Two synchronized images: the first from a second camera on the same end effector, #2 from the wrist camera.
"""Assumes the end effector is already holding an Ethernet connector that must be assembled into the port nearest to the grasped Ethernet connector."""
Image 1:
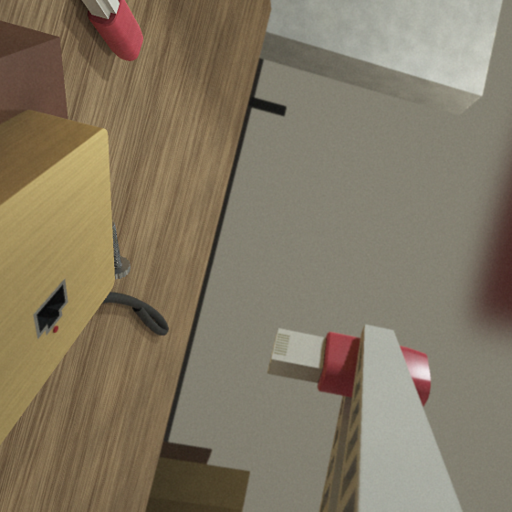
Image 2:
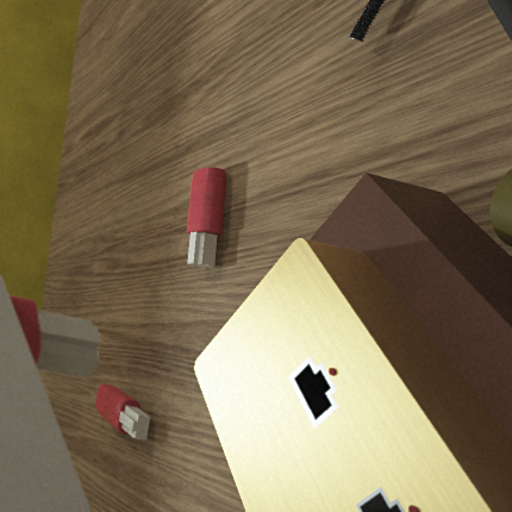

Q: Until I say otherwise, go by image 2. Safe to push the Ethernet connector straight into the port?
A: Yes. It's lined up and straight, so push it straight in.

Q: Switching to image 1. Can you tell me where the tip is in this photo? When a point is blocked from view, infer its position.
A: x=272, y=350

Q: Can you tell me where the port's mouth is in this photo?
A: x=51, y=307

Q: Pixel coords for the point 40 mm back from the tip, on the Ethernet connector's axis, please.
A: x=402, y=375

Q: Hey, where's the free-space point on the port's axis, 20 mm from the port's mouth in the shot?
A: x=128, y=322

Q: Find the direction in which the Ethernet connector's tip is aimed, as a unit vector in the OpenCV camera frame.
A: [-0.96, -0.23, -0.14]

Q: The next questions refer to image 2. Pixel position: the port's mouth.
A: x=312, y=391

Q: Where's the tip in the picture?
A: x=90, y=348

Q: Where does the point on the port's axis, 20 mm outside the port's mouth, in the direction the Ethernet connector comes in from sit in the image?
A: x=242, y=378

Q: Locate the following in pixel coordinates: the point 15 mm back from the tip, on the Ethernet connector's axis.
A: x=31, y=337

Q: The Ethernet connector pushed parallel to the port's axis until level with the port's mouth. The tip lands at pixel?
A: x=311, y=390

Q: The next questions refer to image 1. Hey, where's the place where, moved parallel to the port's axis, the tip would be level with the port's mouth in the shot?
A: x=51, y=307
